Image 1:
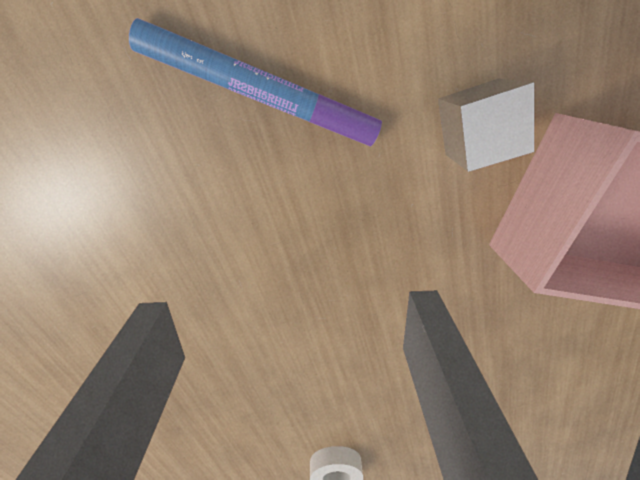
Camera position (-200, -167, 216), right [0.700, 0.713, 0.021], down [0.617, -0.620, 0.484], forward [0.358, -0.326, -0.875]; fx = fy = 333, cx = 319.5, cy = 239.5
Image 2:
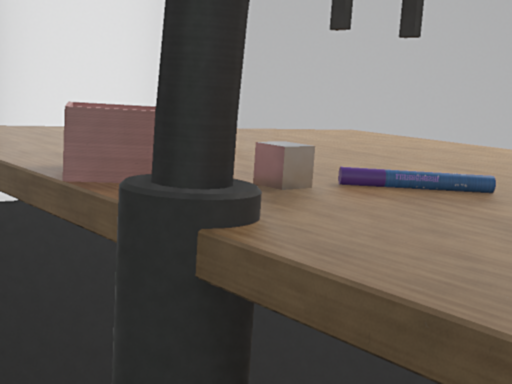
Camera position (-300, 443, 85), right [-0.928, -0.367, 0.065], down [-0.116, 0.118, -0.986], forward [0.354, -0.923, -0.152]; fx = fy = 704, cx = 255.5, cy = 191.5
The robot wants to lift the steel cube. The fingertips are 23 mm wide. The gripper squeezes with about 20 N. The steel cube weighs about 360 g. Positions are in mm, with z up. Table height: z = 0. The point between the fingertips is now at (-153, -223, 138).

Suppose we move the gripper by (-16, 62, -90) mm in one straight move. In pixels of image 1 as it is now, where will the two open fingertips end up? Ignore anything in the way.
(292, 103) and (443, 97)

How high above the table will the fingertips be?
48 mm

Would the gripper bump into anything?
No
